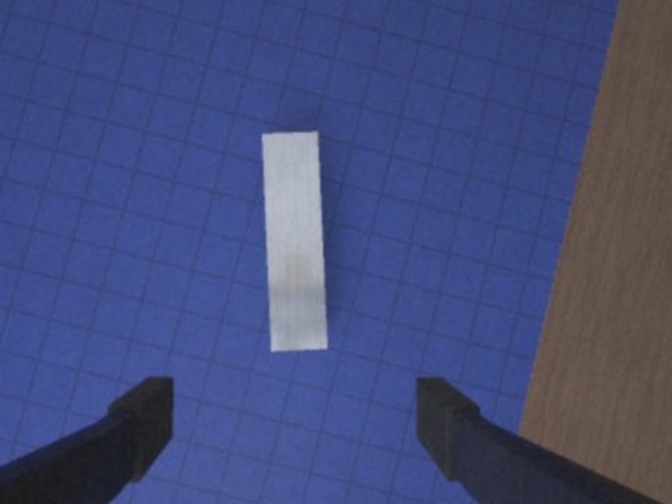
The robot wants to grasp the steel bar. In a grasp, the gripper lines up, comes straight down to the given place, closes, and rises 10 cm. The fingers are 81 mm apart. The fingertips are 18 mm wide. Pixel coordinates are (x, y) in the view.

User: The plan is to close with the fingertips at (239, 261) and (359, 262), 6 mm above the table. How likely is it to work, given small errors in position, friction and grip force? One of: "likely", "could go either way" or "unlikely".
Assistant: likely
